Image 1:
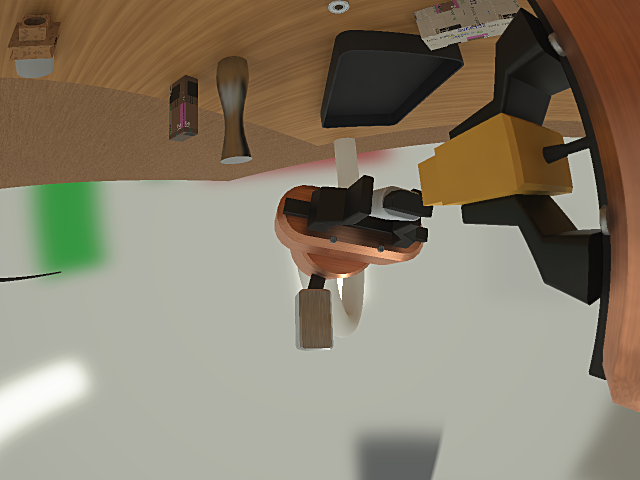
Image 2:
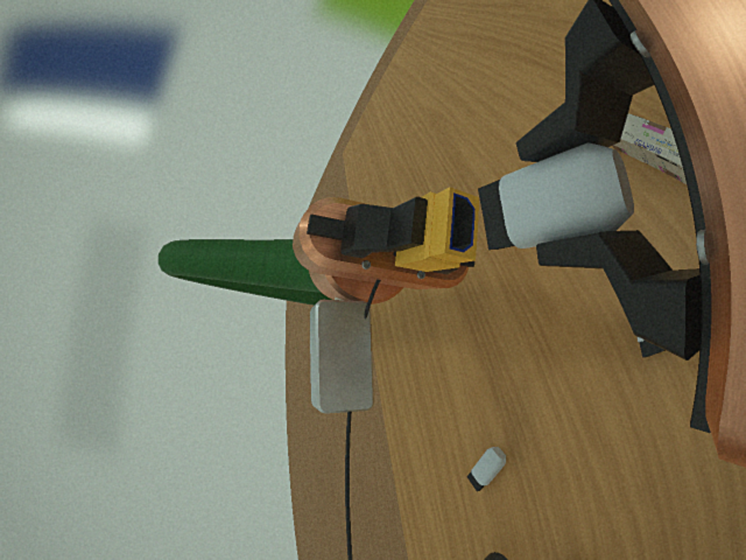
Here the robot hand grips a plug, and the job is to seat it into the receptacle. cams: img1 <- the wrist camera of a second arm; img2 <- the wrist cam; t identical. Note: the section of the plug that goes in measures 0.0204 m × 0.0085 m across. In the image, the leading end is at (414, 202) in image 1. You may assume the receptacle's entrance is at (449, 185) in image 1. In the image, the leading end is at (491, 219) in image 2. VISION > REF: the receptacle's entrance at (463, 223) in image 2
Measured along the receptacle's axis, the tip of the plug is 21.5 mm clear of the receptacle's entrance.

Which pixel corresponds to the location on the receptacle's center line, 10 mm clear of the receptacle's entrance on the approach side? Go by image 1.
(435, 189)
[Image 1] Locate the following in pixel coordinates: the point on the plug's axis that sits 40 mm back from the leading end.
(380, 205)
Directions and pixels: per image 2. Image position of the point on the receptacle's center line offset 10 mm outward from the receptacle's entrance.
(478, 218)
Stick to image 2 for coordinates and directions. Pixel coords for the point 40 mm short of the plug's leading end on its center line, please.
(600, 187)
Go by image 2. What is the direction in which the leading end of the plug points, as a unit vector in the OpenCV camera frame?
[-0.45, 0.07, 0.89]
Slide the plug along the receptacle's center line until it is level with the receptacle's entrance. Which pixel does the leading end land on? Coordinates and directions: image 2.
(455, 230)
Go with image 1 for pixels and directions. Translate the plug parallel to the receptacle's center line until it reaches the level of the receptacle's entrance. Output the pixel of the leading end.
(443, 194)
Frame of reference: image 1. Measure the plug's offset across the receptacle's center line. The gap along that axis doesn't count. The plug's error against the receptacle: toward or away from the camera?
Toward
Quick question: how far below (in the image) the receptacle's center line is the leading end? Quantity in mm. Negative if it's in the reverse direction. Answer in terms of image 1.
2.7
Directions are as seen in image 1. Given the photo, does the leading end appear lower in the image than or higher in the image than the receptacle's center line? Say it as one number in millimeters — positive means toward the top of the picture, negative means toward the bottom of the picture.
-2.7
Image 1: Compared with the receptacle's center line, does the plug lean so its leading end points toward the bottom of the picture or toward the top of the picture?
down
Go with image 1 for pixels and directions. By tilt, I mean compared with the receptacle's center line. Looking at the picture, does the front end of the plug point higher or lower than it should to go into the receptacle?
lower
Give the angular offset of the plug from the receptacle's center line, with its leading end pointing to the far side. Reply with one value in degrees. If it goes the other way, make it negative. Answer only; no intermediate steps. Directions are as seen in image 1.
-4.1
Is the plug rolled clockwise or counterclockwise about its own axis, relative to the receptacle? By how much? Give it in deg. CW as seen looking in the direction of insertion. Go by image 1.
counterclockwise, 15.4°
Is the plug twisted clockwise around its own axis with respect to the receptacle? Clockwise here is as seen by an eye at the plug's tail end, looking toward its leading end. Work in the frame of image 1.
no
